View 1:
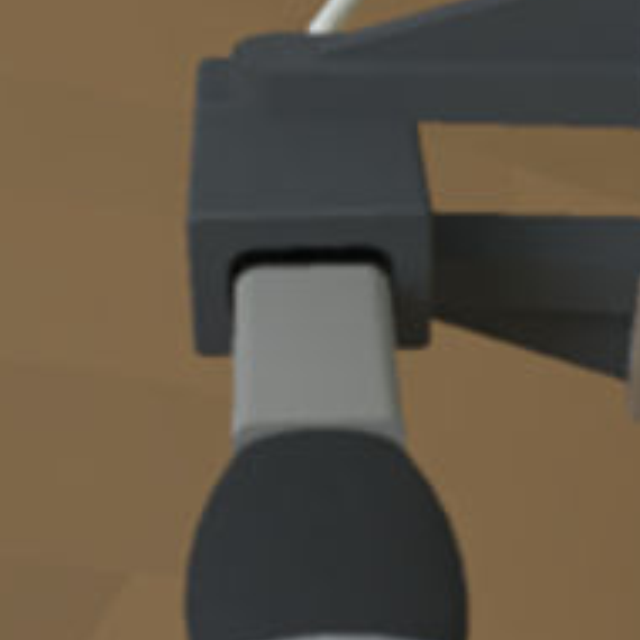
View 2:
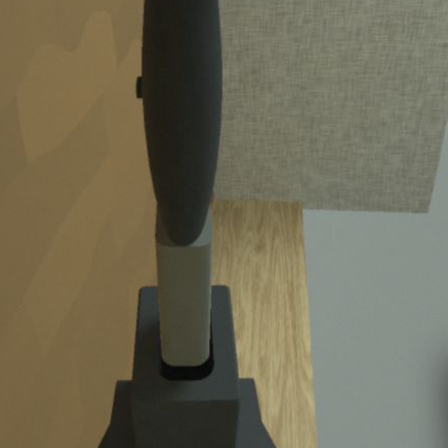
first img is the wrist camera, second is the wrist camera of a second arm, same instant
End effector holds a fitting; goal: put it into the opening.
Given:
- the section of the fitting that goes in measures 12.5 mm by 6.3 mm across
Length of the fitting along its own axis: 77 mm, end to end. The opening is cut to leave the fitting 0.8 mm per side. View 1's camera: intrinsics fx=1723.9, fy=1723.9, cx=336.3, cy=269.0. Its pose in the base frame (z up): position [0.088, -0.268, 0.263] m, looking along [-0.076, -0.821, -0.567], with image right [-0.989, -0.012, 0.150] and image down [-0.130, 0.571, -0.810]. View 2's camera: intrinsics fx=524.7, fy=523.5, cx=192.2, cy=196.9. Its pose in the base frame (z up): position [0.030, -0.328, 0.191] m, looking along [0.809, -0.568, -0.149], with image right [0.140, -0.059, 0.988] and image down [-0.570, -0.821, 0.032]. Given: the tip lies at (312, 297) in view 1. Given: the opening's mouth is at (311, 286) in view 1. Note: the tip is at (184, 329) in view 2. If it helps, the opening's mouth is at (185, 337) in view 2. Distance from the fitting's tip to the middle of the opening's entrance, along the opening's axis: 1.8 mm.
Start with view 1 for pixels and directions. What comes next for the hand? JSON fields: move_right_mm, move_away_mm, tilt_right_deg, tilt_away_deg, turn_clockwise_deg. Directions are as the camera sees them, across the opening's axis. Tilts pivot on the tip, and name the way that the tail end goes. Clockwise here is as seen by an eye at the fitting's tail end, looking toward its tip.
{"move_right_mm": 0.0, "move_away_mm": 0.0, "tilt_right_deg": 0, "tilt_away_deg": 0, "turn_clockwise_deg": 0}
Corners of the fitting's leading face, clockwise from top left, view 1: (239, 269), (383, 264), (383, 325), (241, 329)
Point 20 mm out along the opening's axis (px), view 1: (318, 428)
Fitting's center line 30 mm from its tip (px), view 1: (323, 532)
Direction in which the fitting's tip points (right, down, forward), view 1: [-0.04, -0.52, 0.85]
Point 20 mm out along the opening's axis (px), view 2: (183, 230)
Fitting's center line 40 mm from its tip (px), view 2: (181, 54)
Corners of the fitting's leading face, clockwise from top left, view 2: (164, 297), (204, 296), (208, 365), (162, 366)
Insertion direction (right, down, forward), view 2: [0.00, 0.79, 0.61]
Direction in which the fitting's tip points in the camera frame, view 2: [0.00, 0.79, 0.61]
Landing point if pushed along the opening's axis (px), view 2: (185, 337)
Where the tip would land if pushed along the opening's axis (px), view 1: (311, 286)
